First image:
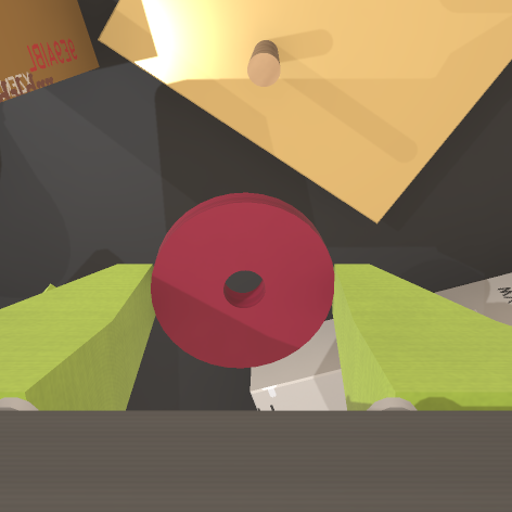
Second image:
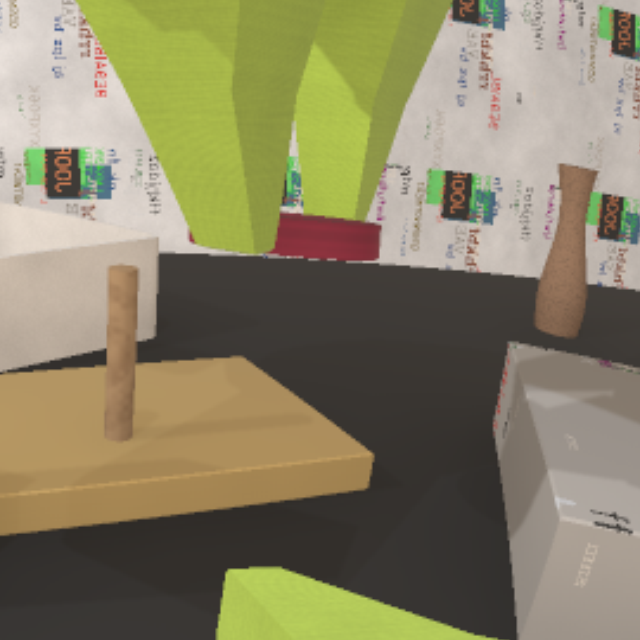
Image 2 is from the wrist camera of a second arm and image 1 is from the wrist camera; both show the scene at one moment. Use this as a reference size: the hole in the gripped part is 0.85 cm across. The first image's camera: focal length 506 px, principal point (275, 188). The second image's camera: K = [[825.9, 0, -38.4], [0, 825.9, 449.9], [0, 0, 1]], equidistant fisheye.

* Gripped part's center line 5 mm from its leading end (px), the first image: (244, 286)
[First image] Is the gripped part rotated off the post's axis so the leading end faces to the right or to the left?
Left
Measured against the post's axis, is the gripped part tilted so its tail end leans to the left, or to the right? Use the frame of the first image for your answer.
Right
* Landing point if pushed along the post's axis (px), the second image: (279, 306)
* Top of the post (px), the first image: (263, 70)
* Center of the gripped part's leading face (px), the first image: (243, 275)
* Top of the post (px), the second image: (123, 267)
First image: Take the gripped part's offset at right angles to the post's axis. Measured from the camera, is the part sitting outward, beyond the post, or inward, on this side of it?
Outward
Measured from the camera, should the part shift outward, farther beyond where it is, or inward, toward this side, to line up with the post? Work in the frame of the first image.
Inward
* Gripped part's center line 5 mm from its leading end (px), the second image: (285, 222)
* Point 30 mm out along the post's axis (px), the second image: (124, 135)
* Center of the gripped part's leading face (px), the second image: (283, 248)
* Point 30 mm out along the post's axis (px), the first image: (261, 93)
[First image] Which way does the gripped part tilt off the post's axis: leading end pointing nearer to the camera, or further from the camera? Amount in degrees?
Further, 4°
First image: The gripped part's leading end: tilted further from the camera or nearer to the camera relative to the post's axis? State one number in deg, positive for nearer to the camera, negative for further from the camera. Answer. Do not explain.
-4
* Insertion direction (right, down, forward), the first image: [-0.01, -0.34, 0.94]
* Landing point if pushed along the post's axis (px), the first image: (245, 250)
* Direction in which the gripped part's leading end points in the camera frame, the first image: [-0.10, -0.29, 0.95]
